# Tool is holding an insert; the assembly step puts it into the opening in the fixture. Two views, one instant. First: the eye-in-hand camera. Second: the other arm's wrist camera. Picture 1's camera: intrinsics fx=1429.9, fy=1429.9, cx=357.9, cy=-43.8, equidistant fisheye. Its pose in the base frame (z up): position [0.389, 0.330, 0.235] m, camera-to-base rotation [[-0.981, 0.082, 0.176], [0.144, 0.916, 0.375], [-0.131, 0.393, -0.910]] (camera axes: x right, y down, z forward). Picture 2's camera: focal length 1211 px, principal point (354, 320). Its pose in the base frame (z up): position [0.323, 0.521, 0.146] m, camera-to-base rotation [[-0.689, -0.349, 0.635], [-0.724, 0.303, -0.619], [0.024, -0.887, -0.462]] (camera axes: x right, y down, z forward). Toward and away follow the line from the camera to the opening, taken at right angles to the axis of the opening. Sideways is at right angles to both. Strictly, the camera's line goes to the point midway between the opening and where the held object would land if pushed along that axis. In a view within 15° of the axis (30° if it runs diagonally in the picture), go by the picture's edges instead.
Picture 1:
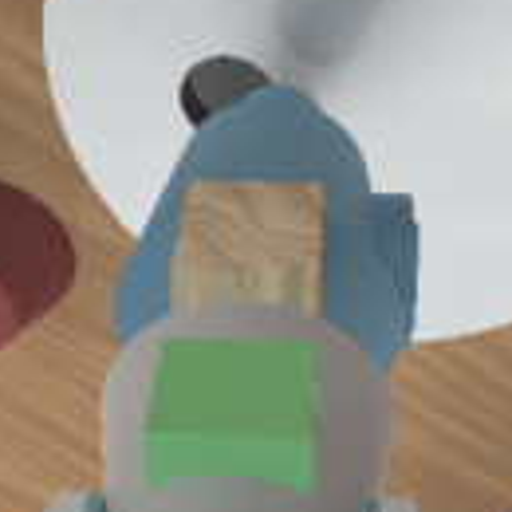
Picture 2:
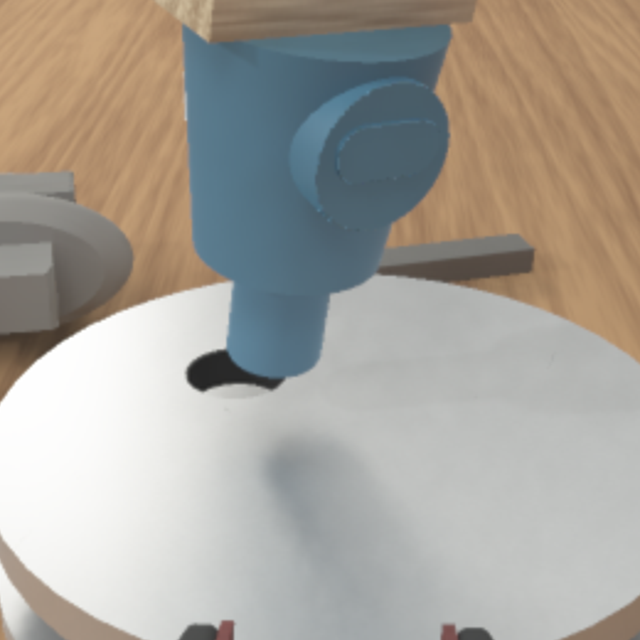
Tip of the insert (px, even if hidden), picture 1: (279, 124)
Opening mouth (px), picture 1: (228, 101)
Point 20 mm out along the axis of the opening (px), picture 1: (197, 172)
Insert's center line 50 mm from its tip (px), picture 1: (257, 329)
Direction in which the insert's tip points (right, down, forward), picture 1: [0.00, -0.35, 0.94]
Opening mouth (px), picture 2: (236, 372)
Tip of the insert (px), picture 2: (273, 351)
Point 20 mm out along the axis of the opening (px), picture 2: (233, 248)
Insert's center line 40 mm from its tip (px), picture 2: (308, 81)
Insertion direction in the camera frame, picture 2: [-0.02, 0.89, 0.46]
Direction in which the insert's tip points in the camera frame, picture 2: [-0.14, 0.84, 0.52]
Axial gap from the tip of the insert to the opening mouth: 7.3 mm
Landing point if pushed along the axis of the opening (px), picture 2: (273, 396)
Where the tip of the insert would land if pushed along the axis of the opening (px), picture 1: (288, 99)

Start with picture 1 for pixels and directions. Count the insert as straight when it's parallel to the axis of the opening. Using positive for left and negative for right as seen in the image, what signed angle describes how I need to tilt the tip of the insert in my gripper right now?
-6°

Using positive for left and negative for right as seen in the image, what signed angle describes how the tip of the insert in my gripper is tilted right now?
6°

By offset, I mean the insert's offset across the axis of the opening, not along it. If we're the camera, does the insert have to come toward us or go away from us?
away from us

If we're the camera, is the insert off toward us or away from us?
toward us

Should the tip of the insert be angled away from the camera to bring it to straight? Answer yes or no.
no

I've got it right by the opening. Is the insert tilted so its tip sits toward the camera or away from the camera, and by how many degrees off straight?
Tip away from the camera, 6°

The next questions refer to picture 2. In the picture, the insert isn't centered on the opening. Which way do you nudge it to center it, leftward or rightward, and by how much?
Leftward, 5.3 mm

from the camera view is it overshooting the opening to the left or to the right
to the right
